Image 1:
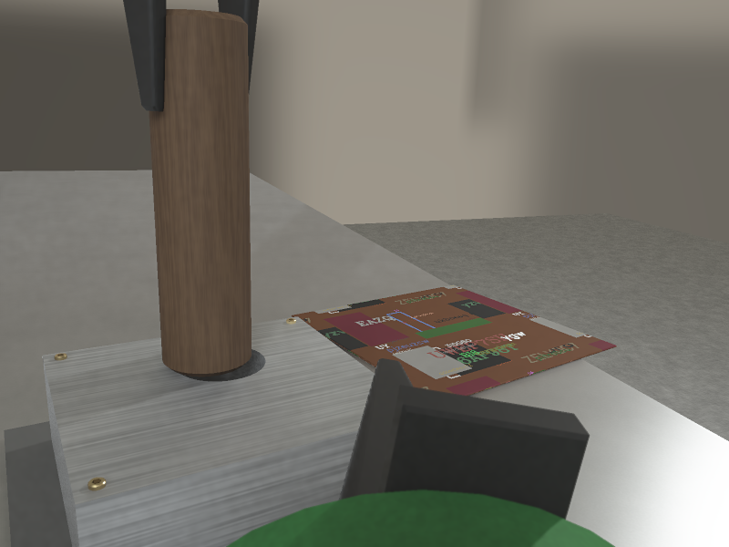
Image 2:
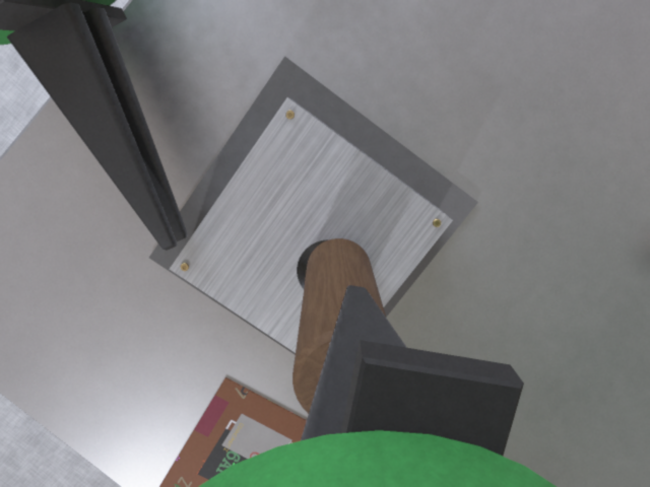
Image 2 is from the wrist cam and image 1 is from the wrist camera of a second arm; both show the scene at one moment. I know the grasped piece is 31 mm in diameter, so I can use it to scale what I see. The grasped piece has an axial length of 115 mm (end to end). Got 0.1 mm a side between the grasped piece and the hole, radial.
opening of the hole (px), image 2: (328, 270)
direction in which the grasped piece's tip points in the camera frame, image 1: [-0.04, 0.96, 0.27]
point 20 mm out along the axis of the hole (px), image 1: (220, 309)
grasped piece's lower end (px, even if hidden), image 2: (338, 268)
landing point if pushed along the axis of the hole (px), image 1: (207, 361)
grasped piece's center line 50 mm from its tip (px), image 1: (203, 223)
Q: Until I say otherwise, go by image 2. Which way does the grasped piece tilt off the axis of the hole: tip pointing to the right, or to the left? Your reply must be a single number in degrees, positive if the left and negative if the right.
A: 0
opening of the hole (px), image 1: (221, 362)
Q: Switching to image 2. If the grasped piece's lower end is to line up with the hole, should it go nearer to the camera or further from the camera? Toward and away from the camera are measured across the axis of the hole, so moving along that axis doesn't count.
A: further
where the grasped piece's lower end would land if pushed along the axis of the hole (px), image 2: (338, 268)
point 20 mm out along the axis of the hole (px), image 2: (328, 283)
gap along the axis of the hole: 0.1 mm
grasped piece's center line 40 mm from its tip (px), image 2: (340, 295)
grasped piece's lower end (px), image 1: (207, 360)
